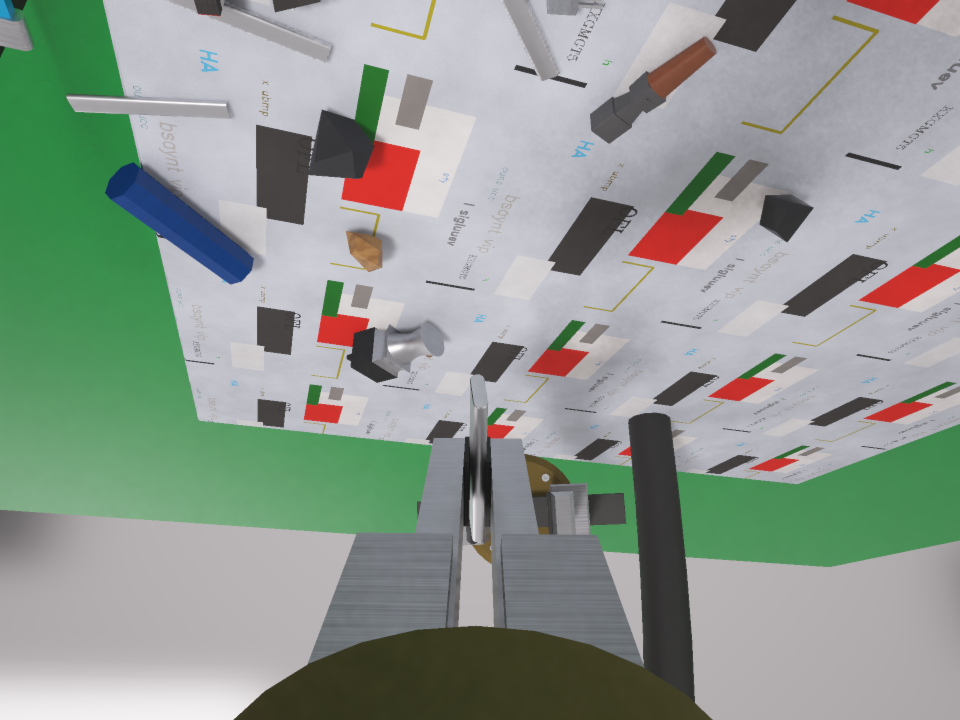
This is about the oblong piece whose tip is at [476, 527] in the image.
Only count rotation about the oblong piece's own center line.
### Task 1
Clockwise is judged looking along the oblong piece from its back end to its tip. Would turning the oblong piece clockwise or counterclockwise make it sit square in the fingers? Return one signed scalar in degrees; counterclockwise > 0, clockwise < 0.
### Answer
-7

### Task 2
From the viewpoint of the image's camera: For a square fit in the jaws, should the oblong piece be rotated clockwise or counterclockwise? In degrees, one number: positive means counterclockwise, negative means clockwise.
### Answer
-7

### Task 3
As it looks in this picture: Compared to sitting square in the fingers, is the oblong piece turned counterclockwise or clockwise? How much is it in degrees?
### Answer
Counterclockwise, 7°
